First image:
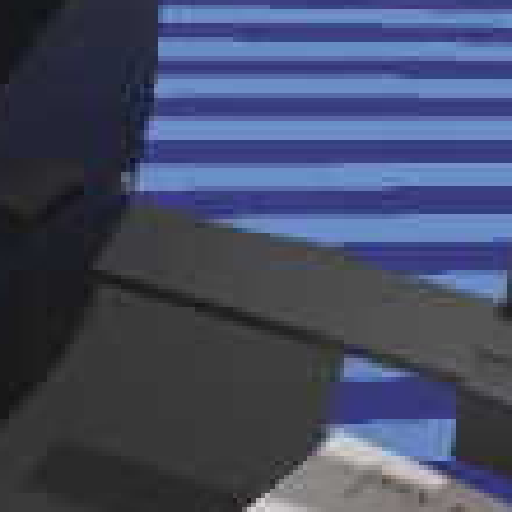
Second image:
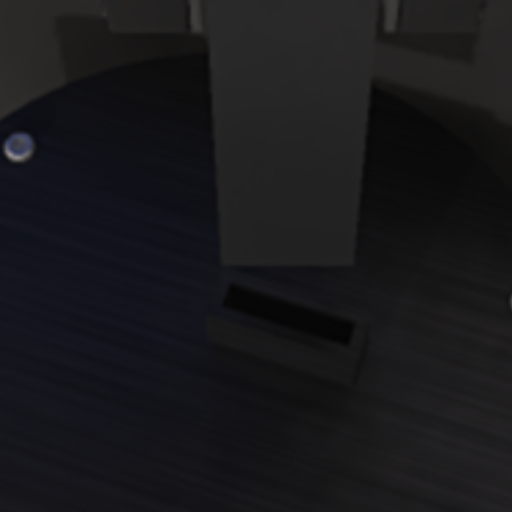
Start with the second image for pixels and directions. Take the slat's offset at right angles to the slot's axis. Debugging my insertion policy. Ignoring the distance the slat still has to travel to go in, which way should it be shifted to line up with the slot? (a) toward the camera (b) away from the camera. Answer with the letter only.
a
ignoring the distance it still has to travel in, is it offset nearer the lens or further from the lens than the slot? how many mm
further from the lens, 4 mm
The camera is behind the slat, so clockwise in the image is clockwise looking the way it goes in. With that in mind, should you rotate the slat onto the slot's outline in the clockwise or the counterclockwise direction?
Rotate it in the clockwise direction.
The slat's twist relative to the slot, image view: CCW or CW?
CCW
